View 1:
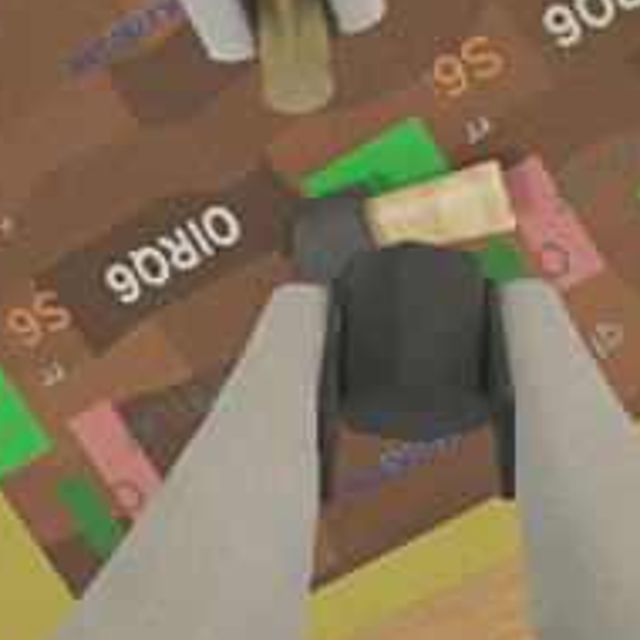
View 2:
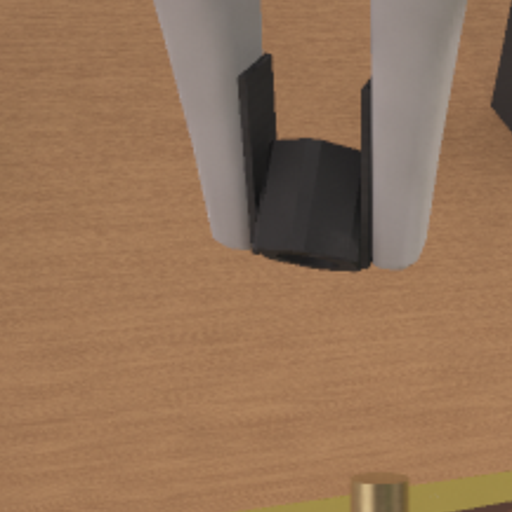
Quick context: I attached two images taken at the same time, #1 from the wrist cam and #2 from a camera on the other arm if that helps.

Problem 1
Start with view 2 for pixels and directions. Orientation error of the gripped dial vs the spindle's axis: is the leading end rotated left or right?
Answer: left
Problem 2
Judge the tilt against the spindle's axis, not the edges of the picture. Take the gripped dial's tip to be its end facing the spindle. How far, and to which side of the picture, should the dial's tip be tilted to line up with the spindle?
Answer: 9.4° to the right
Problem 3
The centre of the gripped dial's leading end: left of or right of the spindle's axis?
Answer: left
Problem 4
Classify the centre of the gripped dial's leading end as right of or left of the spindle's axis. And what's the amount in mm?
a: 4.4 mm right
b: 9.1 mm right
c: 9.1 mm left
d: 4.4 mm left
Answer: c
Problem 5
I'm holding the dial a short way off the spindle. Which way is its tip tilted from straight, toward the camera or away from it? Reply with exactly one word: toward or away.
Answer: toward
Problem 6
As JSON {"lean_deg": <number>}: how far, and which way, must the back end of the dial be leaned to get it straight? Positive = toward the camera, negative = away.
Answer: {"lean_deg": 6.0}
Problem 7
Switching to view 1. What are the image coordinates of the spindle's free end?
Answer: (298, 89)
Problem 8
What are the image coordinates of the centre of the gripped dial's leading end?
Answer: (413, 274)
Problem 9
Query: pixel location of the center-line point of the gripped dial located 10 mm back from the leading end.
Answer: (415, 374)
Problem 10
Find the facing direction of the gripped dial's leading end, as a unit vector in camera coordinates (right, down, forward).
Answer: [-0.02, -0.79, 0.61]
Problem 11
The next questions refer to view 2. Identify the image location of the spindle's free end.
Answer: (379, 478)
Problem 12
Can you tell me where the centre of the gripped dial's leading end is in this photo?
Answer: (308, 260)
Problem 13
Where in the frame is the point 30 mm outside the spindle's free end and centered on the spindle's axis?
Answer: (379, 247)
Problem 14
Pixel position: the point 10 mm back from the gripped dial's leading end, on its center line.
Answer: (320, 183)
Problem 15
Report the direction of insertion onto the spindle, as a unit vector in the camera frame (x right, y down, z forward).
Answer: [0.00, 1.00, 0.09]
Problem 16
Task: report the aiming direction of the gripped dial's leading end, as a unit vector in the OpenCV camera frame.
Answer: [-0.16, 0.99, -0.02]
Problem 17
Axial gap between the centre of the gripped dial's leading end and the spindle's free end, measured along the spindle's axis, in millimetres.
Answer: 28.3 mm
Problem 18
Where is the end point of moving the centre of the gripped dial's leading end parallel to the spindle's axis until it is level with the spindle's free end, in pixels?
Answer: (309, 479)
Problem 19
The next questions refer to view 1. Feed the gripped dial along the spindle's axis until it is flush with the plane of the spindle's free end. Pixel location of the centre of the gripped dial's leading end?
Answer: (376, 66)
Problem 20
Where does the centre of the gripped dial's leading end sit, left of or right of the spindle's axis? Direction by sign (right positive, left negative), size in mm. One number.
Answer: 8.9
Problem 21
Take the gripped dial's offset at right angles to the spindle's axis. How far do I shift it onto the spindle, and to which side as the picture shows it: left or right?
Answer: 8.9 mm to the left
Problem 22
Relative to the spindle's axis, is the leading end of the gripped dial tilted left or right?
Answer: right
